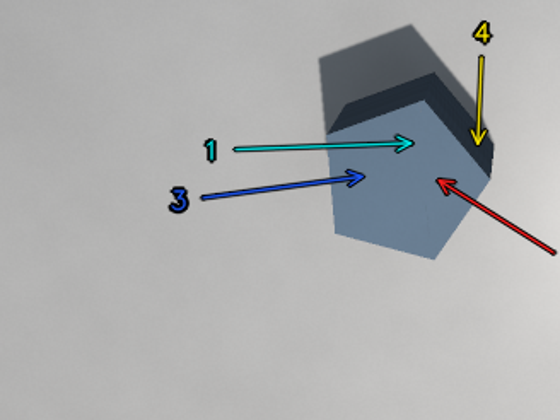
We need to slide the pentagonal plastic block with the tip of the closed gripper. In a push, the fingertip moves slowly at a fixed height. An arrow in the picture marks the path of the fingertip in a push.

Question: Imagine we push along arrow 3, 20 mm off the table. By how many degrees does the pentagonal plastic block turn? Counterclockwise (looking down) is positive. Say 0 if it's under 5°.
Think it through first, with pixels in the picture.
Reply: The push goes from [202, 197] to [362, 176].
In the picture, it goes mostly right.
The center of mass is at [408, 164]. Projected to the push's height, it's at [405, 171].
The push's line passes through the center of mass.
Pushing right, through the center of mass, slides it with almost no turn.
Answer: 0
